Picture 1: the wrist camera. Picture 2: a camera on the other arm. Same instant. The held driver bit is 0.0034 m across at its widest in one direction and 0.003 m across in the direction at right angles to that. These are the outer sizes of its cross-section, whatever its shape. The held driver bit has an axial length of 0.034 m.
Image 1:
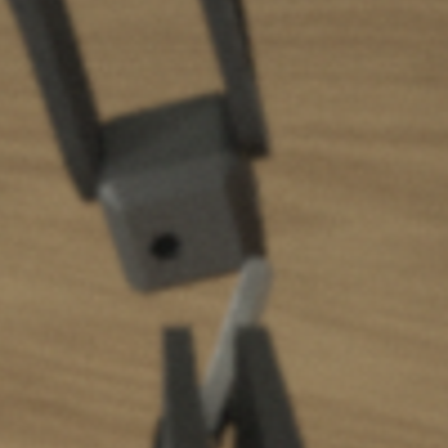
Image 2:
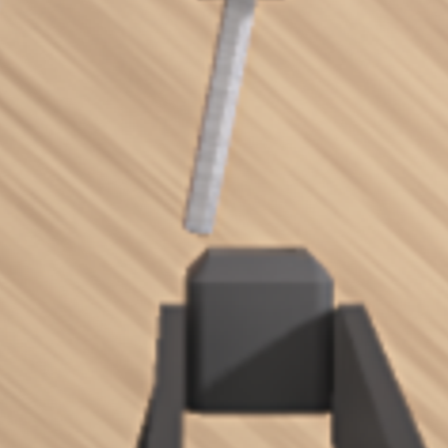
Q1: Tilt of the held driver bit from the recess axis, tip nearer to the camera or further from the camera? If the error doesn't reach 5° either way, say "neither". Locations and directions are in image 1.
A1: Further
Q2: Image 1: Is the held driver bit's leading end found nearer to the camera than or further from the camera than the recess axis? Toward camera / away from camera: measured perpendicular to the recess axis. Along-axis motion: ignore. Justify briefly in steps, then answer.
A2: Image 1: tip at [259, 271], recess at [166, 247]
Image 2: tip at [196, 231], recess at [277, 251]
Let g be the gap along the axis, d the offset away from image 1's camera, and s the offset to the right in image 1
s ≈ 9.2 mm
In image 1 it looks 2.9 mm out along the axis: 0.53 g + 0.84 d - 0.04 s = 2.9
In image 2 it looks 2.1 mm out along the axis: 0.99 g + 0.1 d + 0.01 s = 2.1
Solving: g = 1.7 mm, d = 2.8 mm
Answer: Further
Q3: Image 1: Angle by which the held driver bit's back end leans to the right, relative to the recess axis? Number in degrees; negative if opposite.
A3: -12
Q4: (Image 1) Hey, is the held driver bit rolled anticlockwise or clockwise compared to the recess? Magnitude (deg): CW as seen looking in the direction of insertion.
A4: Can't tell exactly from this view: somewhere between 33° clockwise and 4° anticlockwise. I'd look again from closer, or from another side.
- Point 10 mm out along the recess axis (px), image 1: [169, 302]
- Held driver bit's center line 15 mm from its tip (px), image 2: [221, 96]
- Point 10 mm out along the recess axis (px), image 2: [278, 156]
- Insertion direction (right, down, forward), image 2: [0.00, 1.00, 0.10]
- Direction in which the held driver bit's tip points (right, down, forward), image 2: [-0.17, 0.95, 0.26]
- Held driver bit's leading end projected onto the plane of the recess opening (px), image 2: [196, 246]
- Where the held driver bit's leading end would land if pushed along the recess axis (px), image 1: [258, 262]
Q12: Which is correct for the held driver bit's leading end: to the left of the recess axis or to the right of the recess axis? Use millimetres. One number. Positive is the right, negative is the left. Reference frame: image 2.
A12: -8.6
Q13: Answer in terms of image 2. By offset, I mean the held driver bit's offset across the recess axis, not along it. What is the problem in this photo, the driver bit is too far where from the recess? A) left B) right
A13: A
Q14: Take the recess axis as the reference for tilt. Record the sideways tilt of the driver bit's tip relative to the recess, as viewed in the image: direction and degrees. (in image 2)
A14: Left, 10°
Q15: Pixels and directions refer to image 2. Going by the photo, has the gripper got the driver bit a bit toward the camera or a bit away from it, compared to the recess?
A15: A bit away from the camera, 4.1 mm.
